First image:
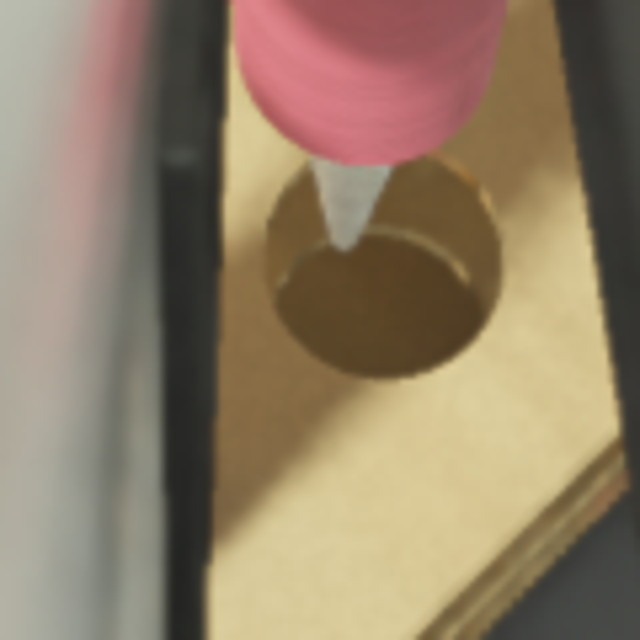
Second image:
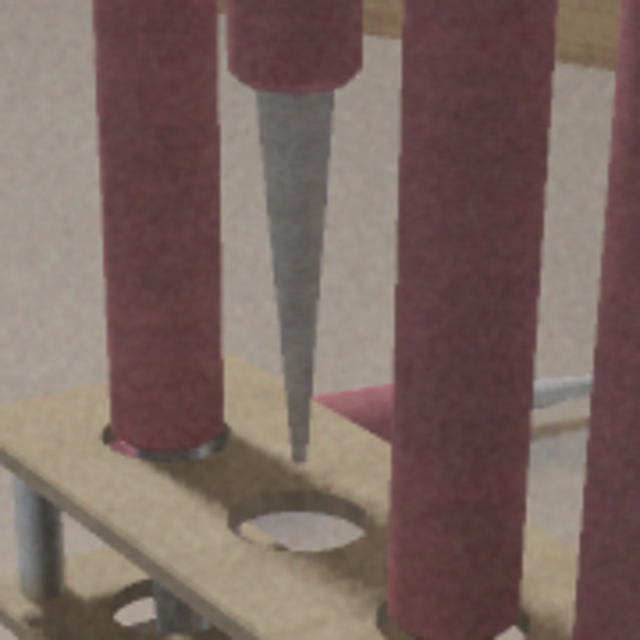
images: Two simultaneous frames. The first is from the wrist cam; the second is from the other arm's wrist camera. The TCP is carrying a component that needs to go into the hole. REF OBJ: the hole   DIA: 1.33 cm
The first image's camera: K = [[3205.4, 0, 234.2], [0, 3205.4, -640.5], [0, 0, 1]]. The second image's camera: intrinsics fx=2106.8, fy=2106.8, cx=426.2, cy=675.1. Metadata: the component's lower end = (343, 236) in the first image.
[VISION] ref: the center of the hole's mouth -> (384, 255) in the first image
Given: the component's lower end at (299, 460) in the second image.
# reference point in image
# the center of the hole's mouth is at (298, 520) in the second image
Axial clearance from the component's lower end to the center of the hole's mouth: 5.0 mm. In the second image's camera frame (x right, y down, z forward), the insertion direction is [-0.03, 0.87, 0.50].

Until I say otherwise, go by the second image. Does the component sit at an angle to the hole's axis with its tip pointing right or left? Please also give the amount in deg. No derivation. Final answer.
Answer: 1° right
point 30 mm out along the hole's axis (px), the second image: (299, 205)
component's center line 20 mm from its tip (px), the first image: (354, 136)
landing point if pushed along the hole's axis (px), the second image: (299, 509)

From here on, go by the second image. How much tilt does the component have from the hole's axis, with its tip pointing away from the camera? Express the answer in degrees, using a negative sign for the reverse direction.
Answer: +1
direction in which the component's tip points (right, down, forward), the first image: [0.00, 0.48, 0.88]
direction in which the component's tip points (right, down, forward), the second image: [-0.02, 0.86, 0.50]

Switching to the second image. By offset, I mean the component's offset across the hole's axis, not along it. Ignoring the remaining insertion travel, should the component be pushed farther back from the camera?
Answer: No.

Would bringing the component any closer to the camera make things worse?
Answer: No
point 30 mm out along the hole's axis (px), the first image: (400, 94)
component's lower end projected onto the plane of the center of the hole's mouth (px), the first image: (342, 260)
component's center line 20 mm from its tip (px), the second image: (297, 253)
